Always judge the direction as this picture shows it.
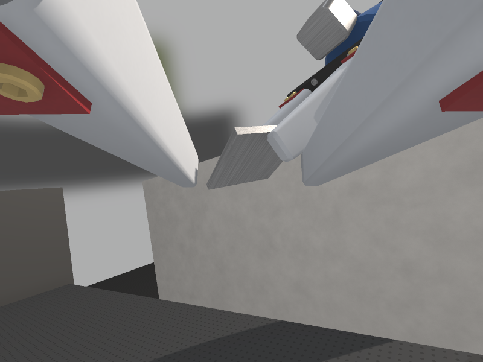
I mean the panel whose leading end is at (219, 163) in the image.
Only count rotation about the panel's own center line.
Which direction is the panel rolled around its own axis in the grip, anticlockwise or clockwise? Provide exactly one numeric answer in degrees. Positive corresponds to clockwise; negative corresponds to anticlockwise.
-22
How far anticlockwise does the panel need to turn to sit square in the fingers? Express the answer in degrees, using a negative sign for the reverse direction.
-22
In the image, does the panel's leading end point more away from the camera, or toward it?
toward
